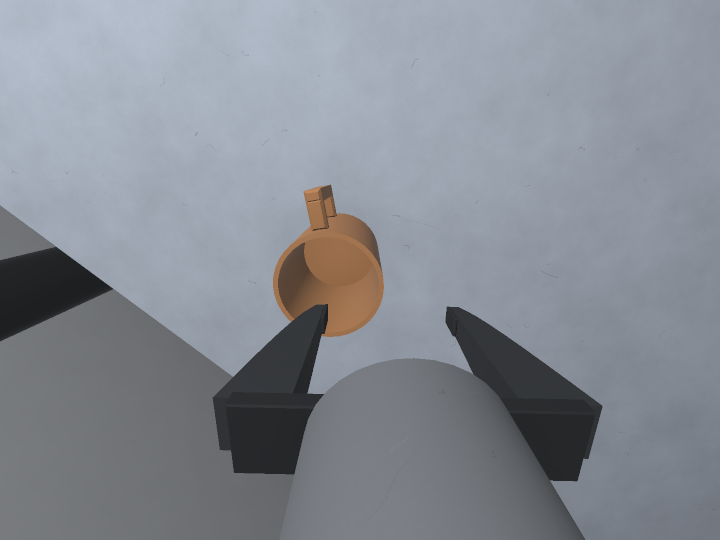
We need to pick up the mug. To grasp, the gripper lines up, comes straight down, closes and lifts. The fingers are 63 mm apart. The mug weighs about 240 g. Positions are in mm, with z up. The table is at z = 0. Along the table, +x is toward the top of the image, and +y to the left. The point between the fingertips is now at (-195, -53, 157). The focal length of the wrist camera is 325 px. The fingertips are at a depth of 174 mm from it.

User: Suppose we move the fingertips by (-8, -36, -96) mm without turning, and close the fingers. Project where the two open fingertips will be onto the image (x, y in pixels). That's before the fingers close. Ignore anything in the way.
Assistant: (384, 272) and (460, 274)

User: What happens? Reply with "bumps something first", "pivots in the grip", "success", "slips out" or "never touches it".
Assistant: bumps something first

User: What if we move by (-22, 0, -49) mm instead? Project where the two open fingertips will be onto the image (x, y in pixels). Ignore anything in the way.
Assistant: (336, 312) and (426, 314)

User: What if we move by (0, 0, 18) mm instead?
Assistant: (324, 326) and (454, 329)

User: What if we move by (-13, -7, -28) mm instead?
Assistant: (345, 313) and (445, 315)
